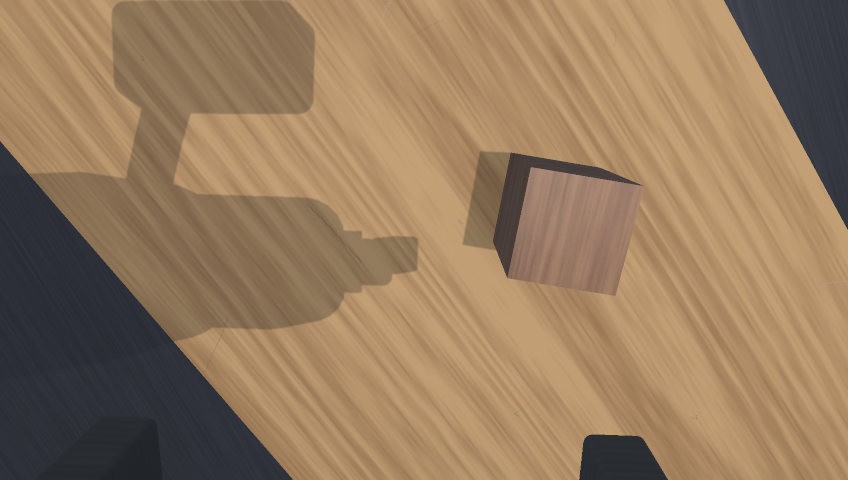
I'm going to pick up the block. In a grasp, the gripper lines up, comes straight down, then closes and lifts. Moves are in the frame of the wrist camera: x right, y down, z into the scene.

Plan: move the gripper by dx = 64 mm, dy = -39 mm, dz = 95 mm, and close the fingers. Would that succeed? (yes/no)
no

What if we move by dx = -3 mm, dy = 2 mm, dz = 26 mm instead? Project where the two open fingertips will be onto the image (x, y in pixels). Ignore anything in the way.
[200, 415] and [531, 428]

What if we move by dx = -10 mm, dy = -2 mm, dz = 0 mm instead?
[106, 437] and [524, 453]

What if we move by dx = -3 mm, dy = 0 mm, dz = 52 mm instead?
[242, 378] and [516, 388]

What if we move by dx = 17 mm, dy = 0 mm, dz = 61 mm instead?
[317, 371] and [578, 381]

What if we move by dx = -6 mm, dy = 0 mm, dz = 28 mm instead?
[194, 405] and [521, 417]

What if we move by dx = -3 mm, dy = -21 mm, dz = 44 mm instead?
[229, 304] and [520, 314]
